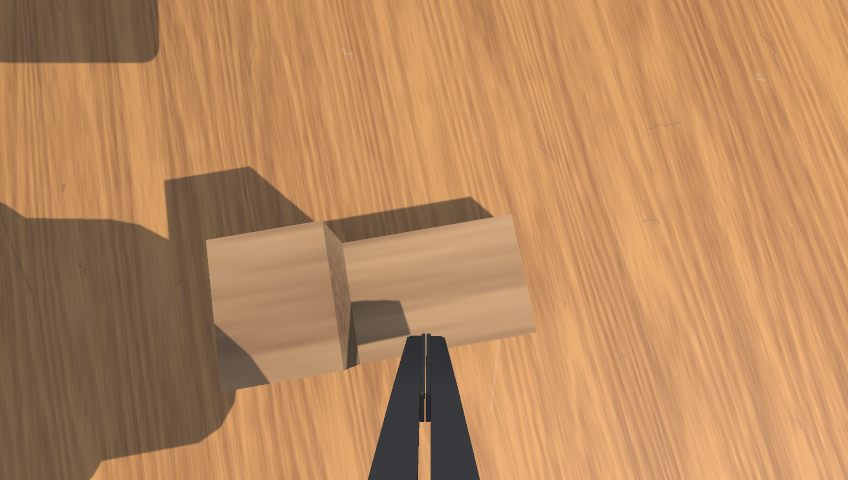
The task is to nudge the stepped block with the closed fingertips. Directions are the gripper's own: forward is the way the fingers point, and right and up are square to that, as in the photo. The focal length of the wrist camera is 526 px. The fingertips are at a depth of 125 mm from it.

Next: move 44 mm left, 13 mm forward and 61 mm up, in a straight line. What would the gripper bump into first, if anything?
The stepped block
